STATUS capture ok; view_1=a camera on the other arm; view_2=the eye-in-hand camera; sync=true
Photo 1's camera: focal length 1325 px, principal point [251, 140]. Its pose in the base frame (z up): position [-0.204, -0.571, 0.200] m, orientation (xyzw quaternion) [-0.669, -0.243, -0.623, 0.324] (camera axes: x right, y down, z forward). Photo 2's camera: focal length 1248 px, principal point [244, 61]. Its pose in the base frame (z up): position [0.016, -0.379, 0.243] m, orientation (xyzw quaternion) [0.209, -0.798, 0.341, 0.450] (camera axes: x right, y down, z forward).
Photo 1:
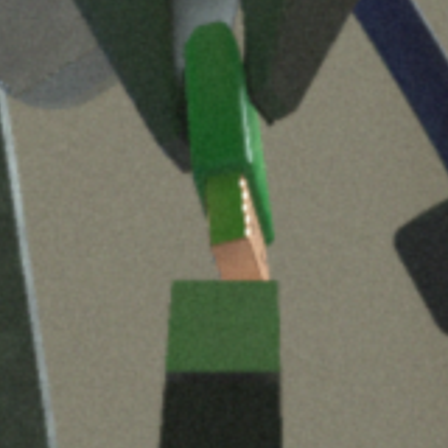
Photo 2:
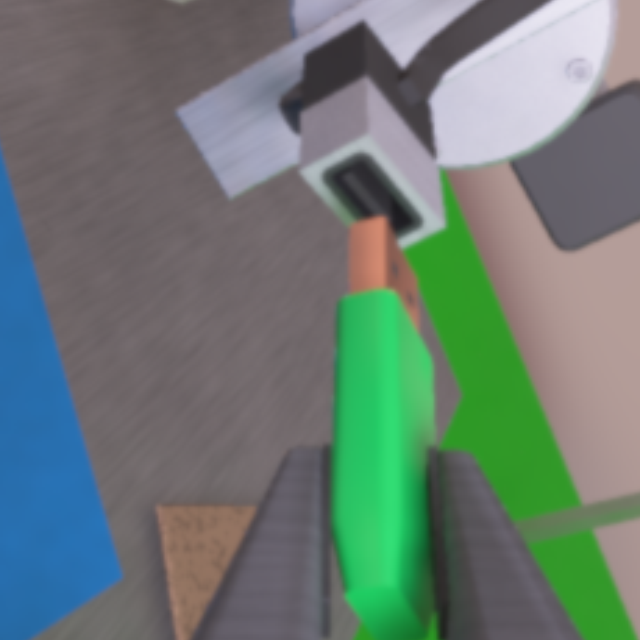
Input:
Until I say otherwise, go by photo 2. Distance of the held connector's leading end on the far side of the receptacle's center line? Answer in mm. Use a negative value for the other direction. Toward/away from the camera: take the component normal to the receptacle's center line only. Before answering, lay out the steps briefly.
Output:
Photo 2: tip at [383, 251], receptacle at [373, 199]
Photo 1: tip at [241, 281], receptacle at [226, 348]
Let g be the gap along the axis, d the offset away from photo 2's camera, and s the offset to the right in photo 2
s ≈ 1.0 mm
In photo 2 it looks 6.3 mm out along the axis: 0.63 g + 0.78 d = 6.3
In photo 1 it looks 1.6 mm across the axis (right is positive): -0.54 d + 0.84 s = 1.6
Solving: g = 11.7 mm, d = -1.4 mm
=> -1.4
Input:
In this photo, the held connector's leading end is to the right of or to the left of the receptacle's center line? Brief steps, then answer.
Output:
Tip at [383, 251], receptacle at [373, 199]
Gap along the axis ≈ 11.6 mm
Pushed straight in, it lands at [380, 191]
Its miss has a component of 8.1 px right
Scale that way ≈ 7.82 px/mm
Offset = 8.1 / 7.82 = 1.0 mm
=> Right
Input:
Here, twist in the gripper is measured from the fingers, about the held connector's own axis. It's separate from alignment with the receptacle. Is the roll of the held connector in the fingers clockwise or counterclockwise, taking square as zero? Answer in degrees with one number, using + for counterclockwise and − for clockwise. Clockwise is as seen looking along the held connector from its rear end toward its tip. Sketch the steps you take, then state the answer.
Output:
Across its tip, its midline runs from [366, 255] to [401, 247]
Square in the fingers, that would run from [365, 251] to [402, 252]
So it's rolled about 21° counterclockwise
=> 21
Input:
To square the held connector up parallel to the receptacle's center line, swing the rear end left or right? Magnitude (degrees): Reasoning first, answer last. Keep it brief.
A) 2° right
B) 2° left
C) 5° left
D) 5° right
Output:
Tip at [383, 251]
30 mm back along its center line: [385, 470]
If it were straight, that would be at [394, 451]
The difference has a component of 9.2 px left
At about 9.95 px/mm, that's 9.2 / 9.95 = 0.9 mm
Its rear end leans asin(0.9 / 30) = 2° that way, so its tip points right
=> A
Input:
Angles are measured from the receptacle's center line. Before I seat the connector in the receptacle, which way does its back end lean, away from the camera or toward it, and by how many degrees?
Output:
Away from the camera, by 6 degrees.
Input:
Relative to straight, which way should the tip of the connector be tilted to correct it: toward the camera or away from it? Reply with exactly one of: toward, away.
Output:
away
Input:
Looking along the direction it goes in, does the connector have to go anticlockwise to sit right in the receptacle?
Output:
Yes
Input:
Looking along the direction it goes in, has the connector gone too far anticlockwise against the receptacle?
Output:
No
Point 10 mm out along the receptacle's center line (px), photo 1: [227, 286]
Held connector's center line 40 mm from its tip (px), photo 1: [220, 76]
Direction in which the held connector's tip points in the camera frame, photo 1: [0.08, 0.60, -0.79]
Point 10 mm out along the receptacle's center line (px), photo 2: [375, 251]
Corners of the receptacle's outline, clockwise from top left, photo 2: [328, 176], [362, 158], [416, 222], [383, 239]
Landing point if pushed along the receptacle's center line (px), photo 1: [241, 352]
